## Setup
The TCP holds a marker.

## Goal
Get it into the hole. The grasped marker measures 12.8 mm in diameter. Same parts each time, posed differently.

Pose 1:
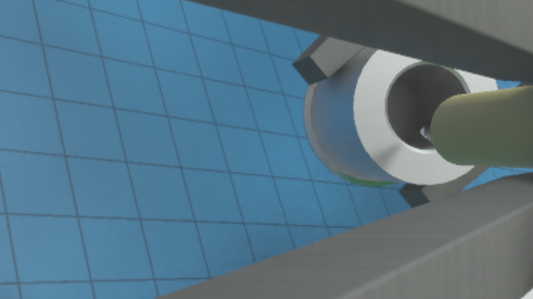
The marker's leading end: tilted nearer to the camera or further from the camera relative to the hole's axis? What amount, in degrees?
0°
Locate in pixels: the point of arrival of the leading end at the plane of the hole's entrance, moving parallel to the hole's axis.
[414, 132]

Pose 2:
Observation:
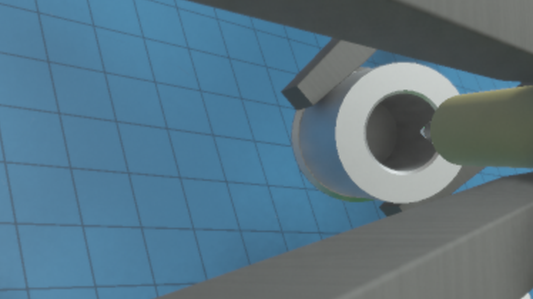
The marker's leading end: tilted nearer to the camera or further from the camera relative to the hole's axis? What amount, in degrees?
0°
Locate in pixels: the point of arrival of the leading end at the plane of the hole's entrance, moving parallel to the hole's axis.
[380, 133]

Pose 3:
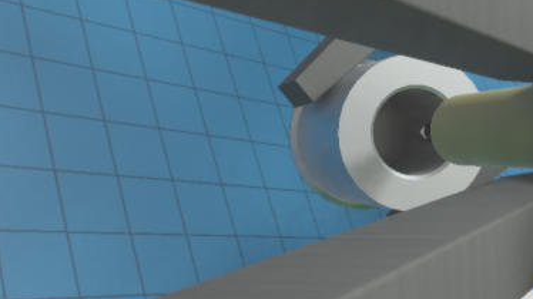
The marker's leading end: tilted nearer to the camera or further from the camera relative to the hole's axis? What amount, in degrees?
0°
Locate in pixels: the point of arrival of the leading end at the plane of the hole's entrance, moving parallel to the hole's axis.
[417, 131]

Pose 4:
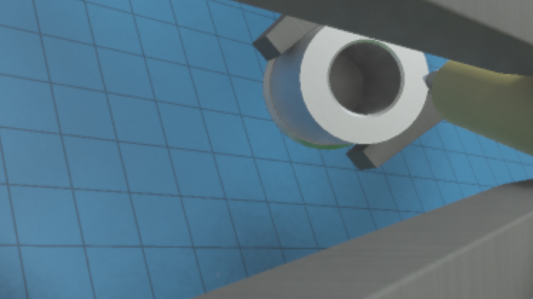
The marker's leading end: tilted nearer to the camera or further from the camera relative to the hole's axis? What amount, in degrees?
further, 2°
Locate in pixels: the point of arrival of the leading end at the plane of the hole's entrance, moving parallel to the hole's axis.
[357, 90]
